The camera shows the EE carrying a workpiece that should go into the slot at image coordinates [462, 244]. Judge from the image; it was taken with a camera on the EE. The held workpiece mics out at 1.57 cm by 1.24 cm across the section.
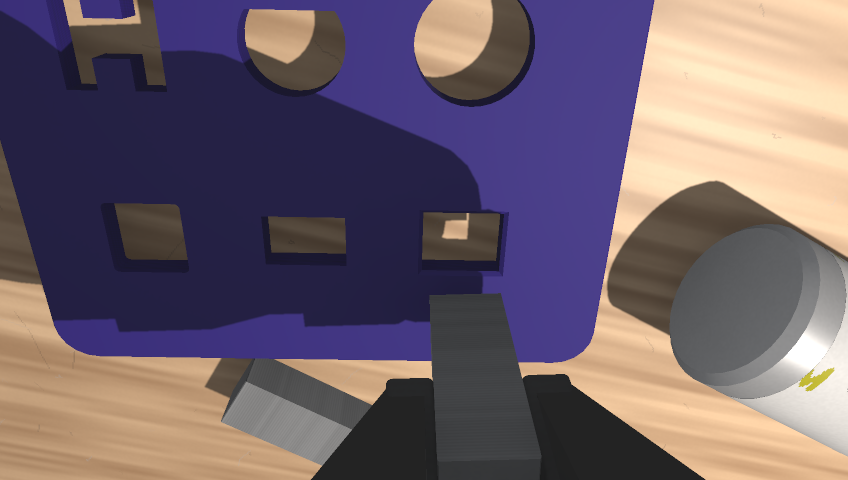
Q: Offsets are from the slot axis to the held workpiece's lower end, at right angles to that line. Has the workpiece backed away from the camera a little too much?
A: Yes

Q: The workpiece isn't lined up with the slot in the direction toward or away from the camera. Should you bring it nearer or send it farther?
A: Nearer

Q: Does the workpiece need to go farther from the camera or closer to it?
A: Closer to the camera, by 15.1 mm.

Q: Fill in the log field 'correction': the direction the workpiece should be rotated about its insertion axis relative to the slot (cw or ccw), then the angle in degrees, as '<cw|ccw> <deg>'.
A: cw 3.0

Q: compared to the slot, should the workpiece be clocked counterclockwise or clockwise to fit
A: clockwise

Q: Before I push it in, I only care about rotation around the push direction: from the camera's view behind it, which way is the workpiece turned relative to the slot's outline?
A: Counterclockwise
